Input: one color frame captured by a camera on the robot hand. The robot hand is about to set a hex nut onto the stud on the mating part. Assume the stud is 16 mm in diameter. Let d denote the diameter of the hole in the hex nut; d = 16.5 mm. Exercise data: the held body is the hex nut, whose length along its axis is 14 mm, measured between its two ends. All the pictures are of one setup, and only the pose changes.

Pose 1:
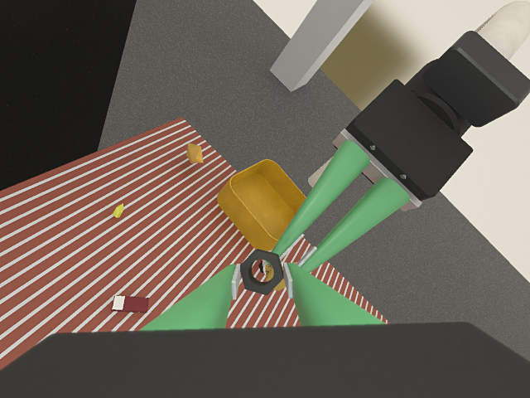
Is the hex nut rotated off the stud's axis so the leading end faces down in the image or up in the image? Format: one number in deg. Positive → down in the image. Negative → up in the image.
0
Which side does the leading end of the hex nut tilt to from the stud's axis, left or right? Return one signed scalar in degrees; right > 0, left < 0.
8
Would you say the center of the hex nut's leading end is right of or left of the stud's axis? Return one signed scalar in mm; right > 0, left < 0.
-10.0
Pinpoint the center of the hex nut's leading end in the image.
(263, 269)

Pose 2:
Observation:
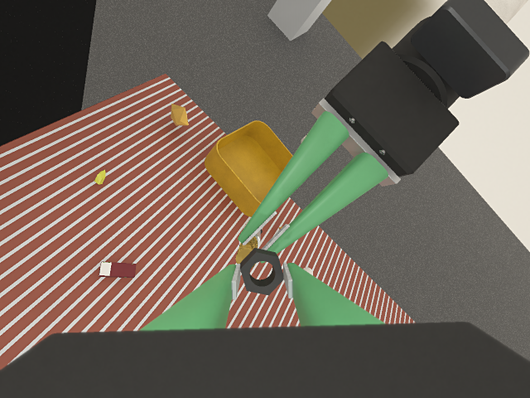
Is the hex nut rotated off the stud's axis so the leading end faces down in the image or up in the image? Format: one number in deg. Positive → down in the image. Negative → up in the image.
0
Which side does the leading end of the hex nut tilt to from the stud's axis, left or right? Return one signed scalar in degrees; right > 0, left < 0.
-5
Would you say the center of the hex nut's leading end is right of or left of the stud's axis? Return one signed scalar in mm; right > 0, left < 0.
10.2
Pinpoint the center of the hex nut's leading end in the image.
(260, 267)

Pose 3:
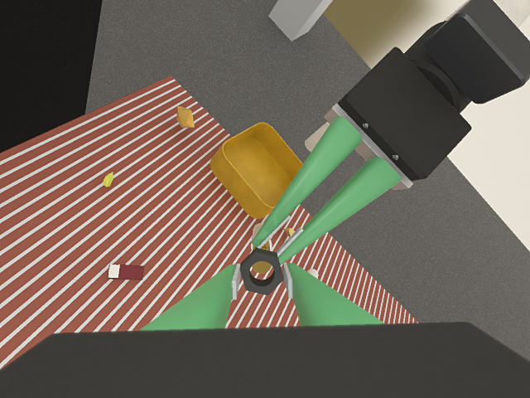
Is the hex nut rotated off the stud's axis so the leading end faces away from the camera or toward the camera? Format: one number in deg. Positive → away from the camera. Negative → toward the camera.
0
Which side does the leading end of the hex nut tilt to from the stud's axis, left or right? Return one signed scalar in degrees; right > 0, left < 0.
0
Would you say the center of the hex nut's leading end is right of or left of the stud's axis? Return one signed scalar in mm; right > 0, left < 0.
0.0
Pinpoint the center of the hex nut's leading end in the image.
(261, 267)
